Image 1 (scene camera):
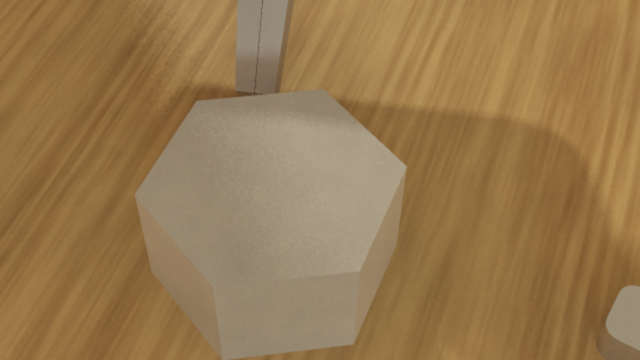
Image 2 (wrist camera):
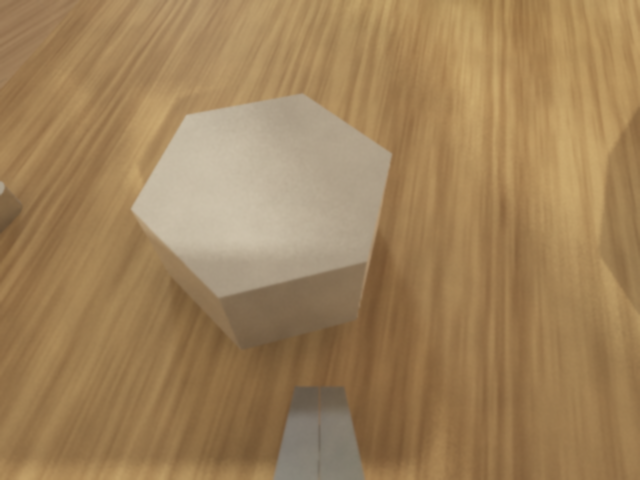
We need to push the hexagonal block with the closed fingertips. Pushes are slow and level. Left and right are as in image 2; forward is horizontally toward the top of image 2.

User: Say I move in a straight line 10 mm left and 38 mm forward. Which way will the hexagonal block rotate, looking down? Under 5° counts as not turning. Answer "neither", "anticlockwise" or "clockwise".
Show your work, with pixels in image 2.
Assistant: The push goes from (319, 407) to (289, 285).
In image 2, it goes mostly up.
The center of mass is at (272, 218). Projected to the push's height, it's at (274, 232).
The push's line passes through the center of mass.
Pushing up, through the center of mass, slides it with almost no turn.
Answer: neither

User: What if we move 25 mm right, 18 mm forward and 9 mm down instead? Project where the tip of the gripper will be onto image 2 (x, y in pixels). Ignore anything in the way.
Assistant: (398, 352)

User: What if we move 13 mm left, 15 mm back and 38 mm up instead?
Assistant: (253, 445)
